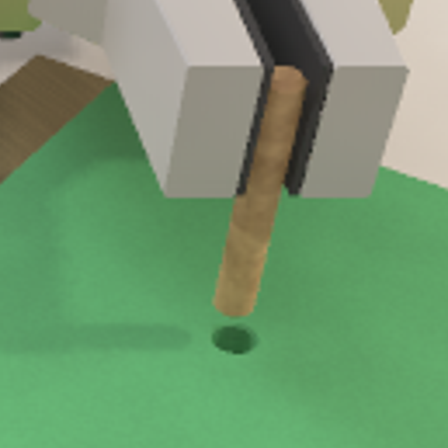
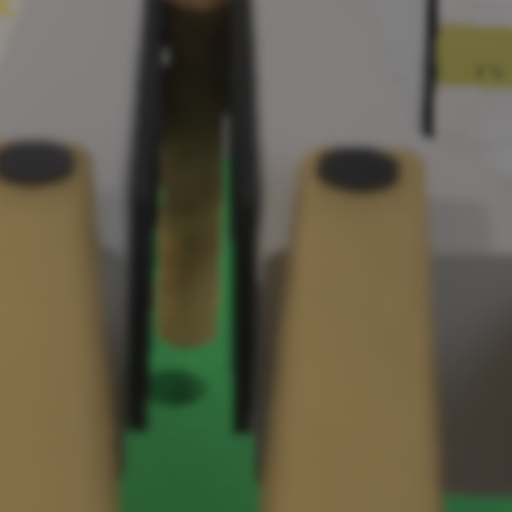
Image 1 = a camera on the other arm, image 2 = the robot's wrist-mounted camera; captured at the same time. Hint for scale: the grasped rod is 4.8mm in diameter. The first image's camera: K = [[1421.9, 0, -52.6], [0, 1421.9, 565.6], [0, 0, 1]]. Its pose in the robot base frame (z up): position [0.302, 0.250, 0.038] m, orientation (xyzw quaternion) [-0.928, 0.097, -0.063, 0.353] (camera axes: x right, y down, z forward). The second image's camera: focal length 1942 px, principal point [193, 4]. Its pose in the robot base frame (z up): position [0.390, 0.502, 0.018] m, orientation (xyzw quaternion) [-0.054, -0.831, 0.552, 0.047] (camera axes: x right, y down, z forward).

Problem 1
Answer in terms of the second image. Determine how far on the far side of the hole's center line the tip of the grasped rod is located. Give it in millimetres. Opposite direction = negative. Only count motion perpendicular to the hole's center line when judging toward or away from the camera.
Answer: 0.0
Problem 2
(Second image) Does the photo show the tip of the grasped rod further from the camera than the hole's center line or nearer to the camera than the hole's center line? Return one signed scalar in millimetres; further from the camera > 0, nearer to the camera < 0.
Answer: 0.0
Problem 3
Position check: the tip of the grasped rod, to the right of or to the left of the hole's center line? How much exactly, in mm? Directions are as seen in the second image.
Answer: Right, 1.0 mm
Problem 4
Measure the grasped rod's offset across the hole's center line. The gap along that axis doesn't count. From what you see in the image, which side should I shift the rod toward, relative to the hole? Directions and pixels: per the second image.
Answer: The left
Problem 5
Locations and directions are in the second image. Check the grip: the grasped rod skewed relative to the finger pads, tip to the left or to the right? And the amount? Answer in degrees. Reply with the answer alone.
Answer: Left, 1°
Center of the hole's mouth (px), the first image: [233, 337]
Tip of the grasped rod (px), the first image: [232, 309]
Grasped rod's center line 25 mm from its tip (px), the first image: [275, 117]
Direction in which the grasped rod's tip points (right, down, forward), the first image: [-0.03, 0.67, 0.74]
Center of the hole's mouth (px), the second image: [172, 383]
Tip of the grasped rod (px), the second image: [186, 337]
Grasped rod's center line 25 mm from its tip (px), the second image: [197, 48]
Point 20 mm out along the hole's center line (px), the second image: [176, 159]
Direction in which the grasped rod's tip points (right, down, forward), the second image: [-0.03, 0.92, 0.39]
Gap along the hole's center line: 4.3 mm
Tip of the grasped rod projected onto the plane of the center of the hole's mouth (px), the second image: [185, 384]
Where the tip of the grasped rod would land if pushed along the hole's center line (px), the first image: [225, 337]
